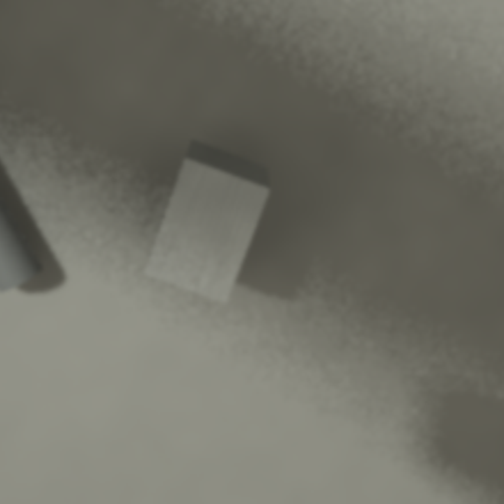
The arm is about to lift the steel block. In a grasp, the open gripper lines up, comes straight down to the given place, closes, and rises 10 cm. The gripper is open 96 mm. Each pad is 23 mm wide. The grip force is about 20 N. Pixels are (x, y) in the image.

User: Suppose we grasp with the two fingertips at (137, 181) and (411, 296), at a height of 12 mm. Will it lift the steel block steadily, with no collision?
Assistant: Yes
